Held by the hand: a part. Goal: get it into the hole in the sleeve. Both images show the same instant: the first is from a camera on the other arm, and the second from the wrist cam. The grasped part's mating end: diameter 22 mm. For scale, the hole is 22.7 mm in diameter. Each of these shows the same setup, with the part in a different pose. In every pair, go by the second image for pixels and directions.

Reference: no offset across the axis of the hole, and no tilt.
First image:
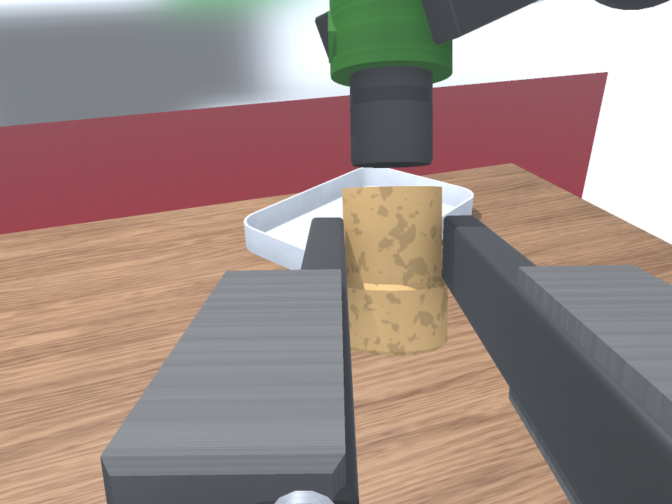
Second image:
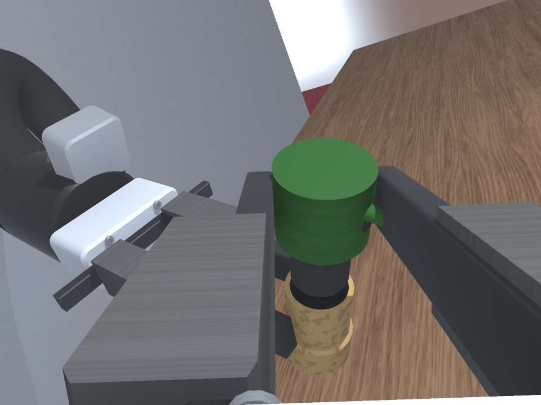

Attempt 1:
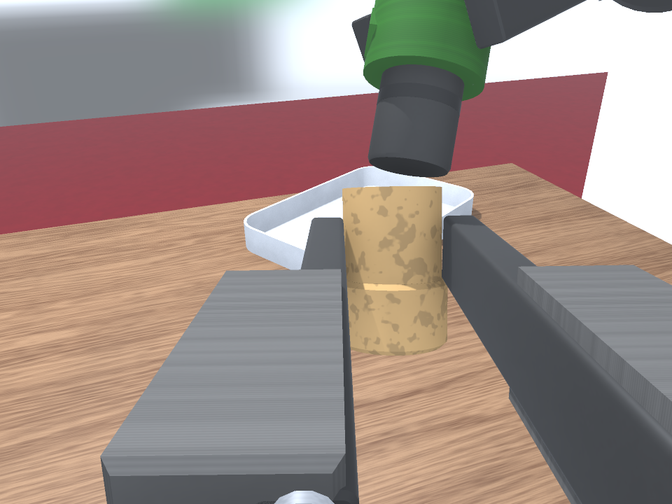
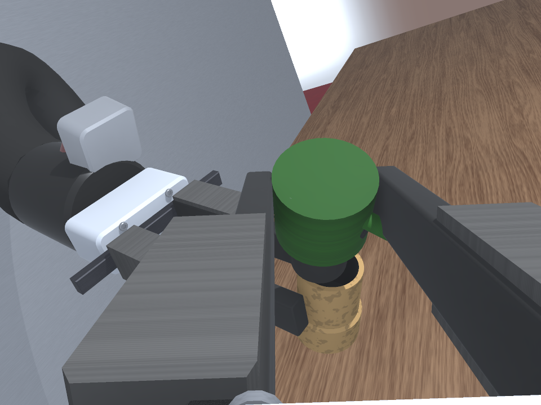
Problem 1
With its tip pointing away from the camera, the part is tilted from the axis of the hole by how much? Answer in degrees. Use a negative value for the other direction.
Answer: 13
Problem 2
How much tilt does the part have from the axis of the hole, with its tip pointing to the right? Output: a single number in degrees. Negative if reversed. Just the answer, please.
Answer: -1
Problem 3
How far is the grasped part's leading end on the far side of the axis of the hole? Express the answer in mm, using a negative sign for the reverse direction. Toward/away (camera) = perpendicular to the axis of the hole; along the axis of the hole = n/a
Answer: -2.1
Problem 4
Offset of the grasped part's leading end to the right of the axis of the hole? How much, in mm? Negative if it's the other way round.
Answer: -4.7

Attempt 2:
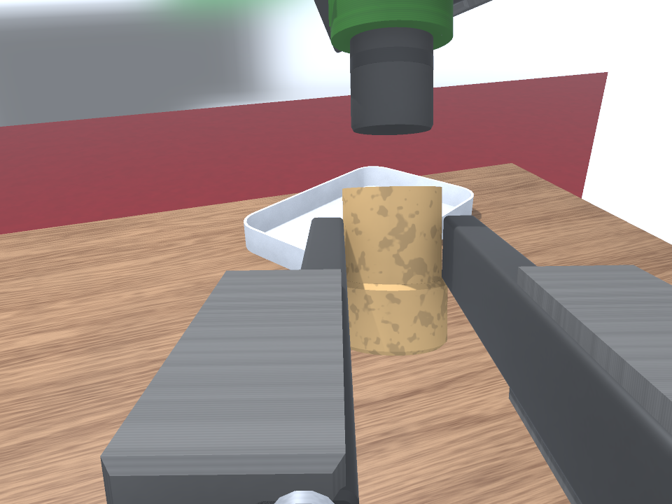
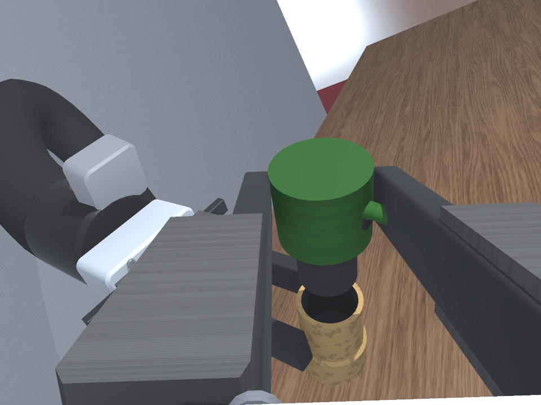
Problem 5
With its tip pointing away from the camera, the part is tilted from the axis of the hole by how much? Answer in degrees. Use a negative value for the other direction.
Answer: 0
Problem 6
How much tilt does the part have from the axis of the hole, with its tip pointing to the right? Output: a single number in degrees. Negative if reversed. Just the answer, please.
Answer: 0
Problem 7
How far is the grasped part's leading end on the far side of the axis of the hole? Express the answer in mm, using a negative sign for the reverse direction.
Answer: -0.2
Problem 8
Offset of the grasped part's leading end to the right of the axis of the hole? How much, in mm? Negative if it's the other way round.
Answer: 0.0

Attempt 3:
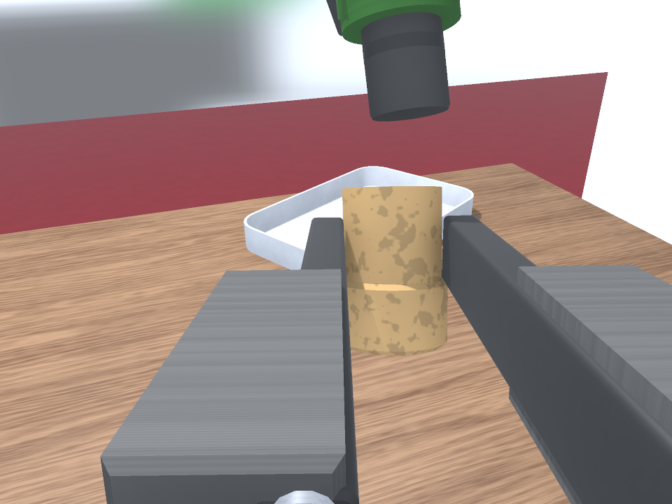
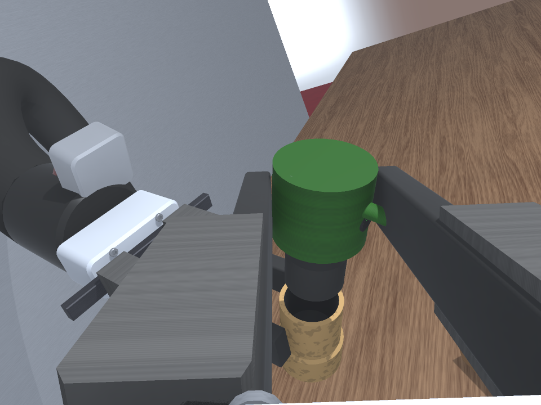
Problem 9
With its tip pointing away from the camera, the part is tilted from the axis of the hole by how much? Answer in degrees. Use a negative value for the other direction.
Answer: -5
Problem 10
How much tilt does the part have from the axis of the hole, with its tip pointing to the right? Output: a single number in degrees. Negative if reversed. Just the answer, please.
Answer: -3
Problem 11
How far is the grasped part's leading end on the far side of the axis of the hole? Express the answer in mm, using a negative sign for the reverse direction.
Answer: -6.9
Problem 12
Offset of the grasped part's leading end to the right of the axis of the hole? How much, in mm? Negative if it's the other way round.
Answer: 0.7
